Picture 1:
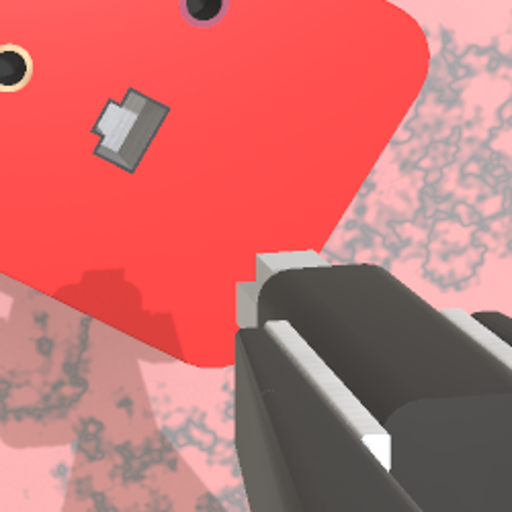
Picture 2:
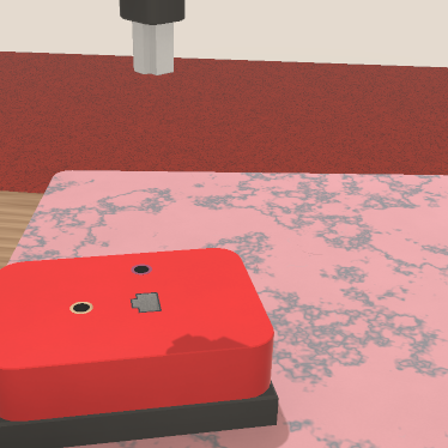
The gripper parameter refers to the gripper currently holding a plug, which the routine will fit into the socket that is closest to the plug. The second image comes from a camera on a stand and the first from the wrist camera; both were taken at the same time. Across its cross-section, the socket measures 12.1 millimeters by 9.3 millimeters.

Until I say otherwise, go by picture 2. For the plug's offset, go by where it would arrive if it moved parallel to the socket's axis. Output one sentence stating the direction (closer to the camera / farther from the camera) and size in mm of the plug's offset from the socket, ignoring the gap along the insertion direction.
The plug is 1.7 mm closer to the camera.

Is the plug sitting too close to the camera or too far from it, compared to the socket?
Too close

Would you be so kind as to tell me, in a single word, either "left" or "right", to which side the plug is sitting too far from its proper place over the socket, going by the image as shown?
right

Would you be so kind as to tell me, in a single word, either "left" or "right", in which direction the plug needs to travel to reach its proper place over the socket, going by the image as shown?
left

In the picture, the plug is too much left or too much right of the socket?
Too much right
